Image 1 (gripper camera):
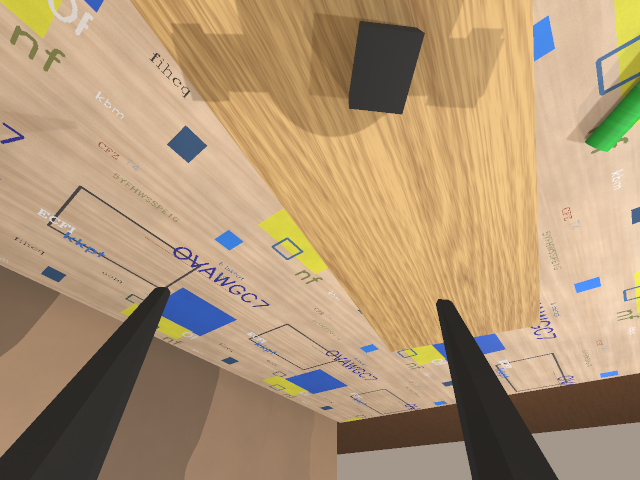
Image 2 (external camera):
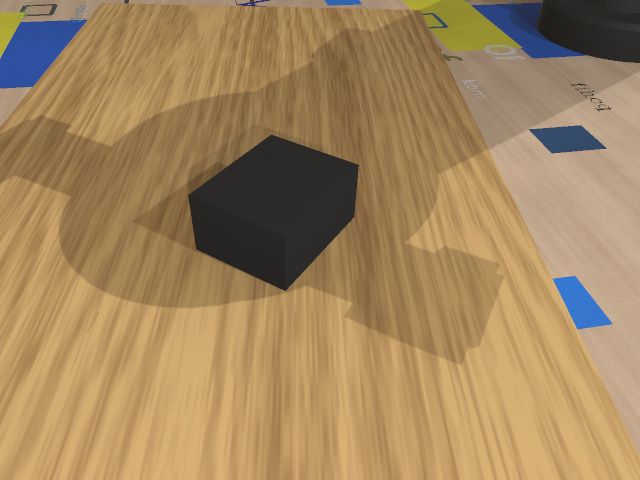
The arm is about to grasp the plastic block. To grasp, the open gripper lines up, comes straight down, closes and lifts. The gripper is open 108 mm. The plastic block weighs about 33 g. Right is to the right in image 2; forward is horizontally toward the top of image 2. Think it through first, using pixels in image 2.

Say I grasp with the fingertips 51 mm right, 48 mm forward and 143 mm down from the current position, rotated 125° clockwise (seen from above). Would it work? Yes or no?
Open fingertips: [113, 206] and [385, 134]
Their height above the table: 13 mm
Way in: clear.
The fingers overlap it by 10 mm from their tips.
They meet a corner or a slope.
That's too steep for friction to hold.
Answer: No
